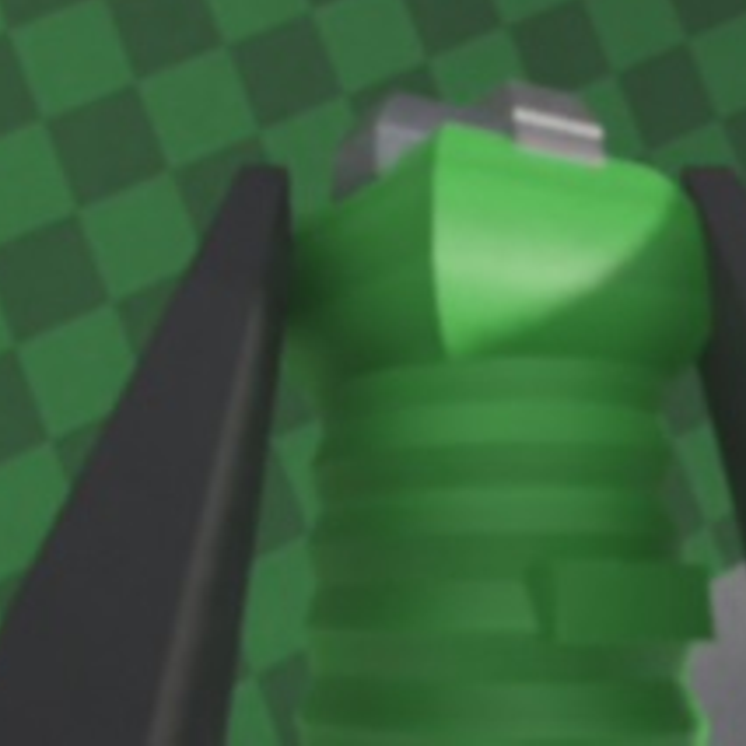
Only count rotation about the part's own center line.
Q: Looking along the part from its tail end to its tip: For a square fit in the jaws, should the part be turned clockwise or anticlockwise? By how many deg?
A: 30 degrees anticlockwise
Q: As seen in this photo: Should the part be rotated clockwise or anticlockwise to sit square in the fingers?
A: Anticlockwise
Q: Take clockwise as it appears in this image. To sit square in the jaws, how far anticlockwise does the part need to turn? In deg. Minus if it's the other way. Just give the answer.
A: +30
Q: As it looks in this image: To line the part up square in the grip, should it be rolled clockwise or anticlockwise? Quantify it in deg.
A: 30 degrees anticlockwise
